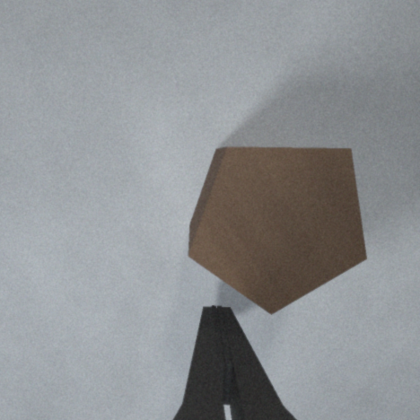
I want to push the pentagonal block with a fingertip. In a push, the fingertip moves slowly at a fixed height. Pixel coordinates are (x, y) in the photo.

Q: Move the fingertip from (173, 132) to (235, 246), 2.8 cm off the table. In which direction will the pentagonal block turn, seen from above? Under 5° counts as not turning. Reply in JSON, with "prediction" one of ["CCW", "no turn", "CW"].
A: {"prediction": "CCW"}

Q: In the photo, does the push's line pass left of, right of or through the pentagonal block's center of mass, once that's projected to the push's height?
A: Left of it

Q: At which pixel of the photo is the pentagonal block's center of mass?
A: (263, 215)
